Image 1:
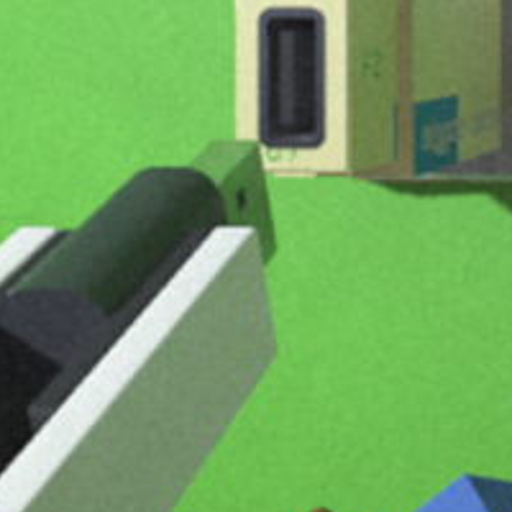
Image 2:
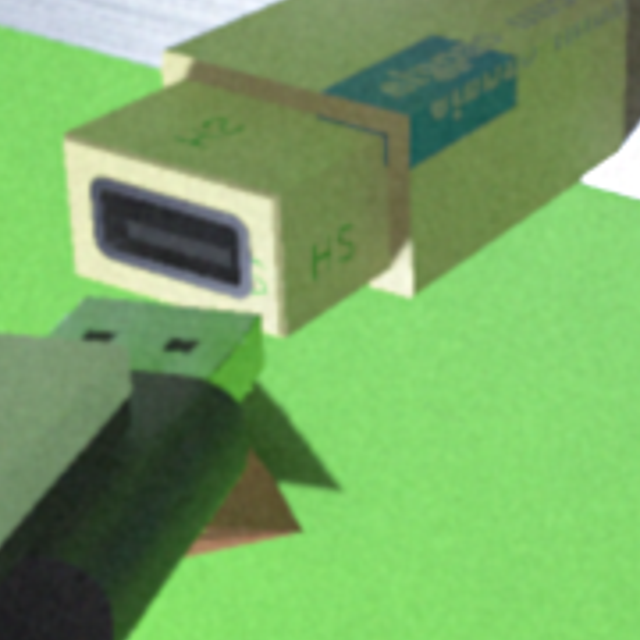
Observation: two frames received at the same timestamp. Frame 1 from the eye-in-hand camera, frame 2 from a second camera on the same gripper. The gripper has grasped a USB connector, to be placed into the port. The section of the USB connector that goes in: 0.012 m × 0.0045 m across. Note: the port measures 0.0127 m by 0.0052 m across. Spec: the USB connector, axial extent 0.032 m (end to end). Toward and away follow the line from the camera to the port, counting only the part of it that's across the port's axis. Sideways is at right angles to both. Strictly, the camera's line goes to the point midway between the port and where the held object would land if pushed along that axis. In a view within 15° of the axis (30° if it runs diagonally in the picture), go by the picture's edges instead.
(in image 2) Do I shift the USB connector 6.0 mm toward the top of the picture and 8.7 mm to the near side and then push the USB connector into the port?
Not yet. That move goes the wrong way. Tilt the USB connector's back end 10° toward the top of the picture and 17° to the far side, pivoting on its tip. Move the USB connector 6.0 mm toward the top of the picture and 8.7 mm to the far side. Then push it straight in.
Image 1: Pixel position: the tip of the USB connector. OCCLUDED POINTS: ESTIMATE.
(246, 195)
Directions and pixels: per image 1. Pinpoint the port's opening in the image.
(291, 78)
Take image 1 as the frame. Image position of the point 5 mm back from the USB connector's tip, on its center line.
(224, 221)
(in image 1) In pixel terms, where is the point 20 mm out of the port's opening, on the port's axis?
(191, 90)
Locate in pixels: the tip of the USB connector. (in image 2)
(176, 332)
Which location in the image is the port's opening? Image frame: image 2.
(170, 237)
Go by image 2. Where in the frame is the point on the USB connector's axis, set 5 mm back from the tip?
(145, 367)
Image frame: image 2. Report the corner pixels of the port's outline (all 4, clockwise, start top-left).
(99, 186), (238, 227), (242, 289), (105, 247)
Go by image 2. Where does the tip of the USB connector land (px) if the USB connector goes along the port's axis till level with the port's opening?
(287, 264)
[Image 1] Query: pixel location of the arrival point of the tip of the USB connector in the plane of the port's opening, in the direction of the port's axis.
(298, 180)
